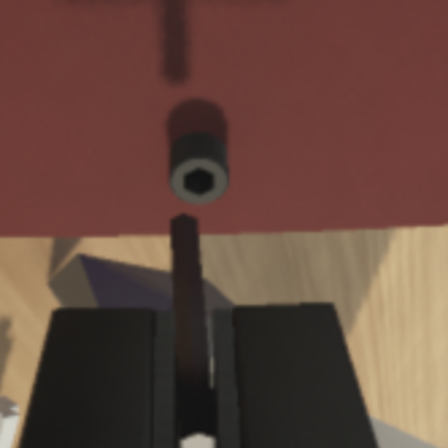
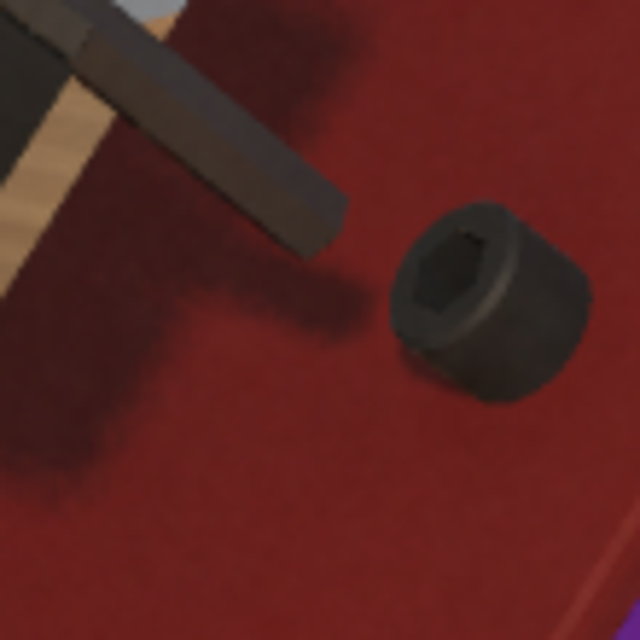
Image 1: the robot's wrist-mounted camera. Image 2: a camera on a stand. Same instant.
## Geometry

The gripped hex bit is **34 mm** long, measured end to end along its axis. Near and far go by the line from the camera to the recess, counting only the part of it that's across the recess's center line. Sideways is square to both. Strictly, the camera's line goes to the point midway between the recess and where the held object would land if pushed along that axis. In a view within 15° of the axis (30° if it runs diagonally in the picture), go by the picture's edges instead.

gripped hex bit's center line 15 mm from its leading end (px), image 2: (105, 49)

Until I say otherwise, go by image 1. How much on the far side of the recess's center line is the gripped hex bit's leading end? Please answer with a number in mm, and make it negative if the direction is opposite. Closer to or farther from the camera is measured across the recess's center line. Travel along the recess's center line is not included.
0.6
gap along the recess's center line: 8.0 mm
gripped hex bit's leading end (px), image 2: (320, 227)
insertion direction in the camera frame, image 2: [0.65, 0.42, 0.63]
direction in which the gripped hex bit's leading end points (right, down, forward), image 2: [0.64, 0.45, 0.62]
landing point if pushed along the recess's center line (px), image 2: (431, 312)
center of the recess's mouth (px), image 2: (448, 271)
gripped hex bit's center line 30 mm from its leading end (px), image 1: (196, 412)
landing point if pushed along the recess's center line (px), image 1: (183, 185)

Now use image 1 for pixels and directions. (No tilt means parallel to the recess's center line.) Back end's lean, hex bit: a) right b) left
a

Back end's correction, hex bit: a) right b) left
b
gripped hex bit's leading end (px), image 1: (183, 224)
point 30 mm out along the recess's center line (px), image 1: (205, 350)
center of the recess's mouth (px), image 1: (199, 181)

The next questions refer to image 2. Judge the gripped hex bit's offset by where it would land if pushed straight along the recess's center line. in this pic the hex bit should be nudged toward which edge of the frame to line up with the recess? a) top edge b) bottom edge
a
